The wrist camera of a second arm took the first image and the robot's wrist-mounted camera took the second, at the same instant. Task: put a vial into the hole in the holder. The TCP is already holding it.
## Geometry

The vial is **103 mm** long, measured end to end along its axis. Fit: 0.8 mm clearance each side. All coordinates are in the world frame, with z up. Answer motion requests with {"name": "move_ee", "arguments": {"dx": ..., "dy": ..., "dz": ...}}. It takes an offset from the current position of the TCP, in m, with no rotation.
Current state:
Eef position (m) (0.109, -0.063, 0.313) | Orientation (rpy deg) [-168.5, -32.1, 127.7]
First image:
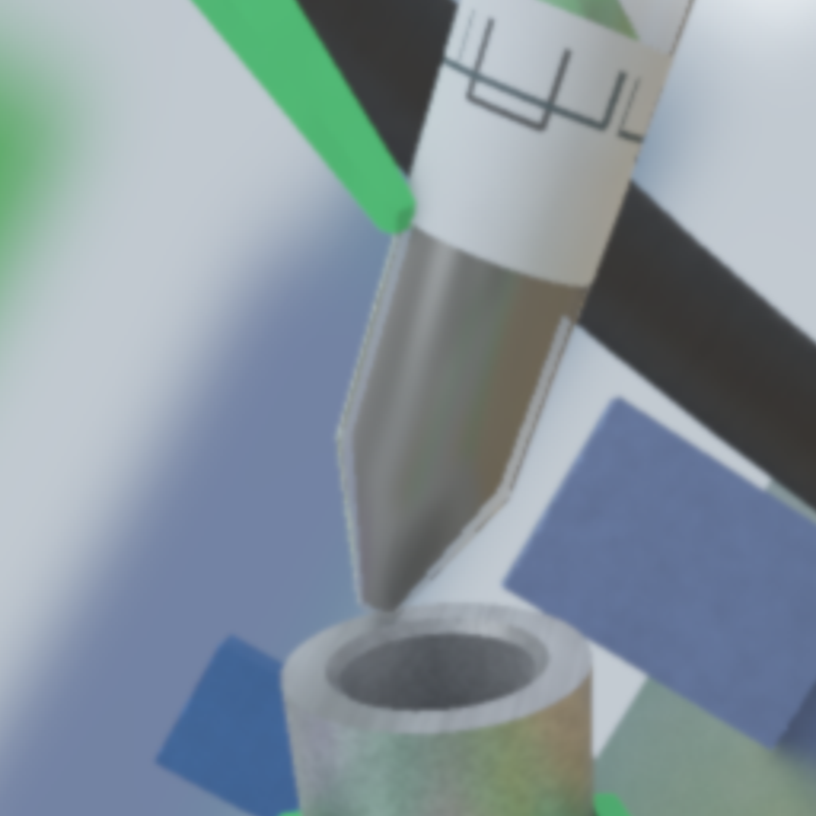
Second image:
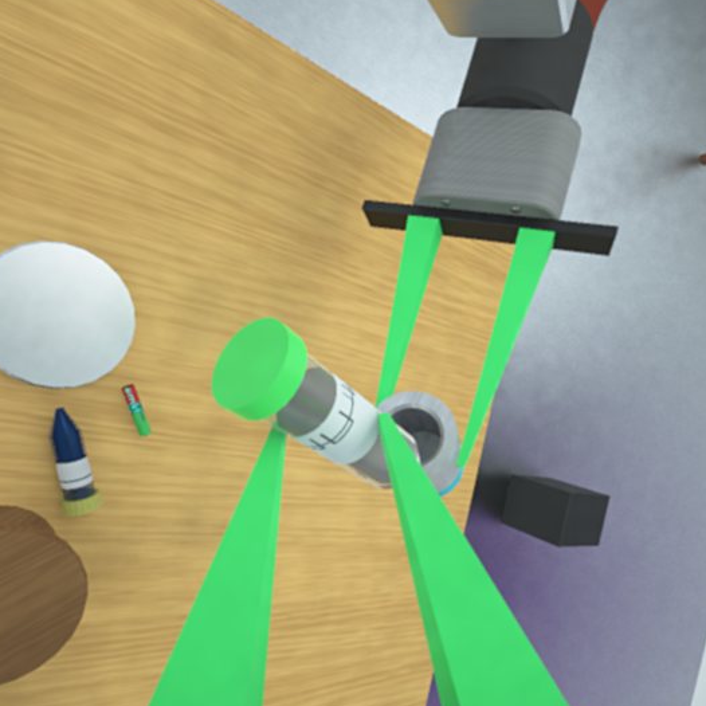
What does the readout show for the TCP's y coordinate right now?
-0.063
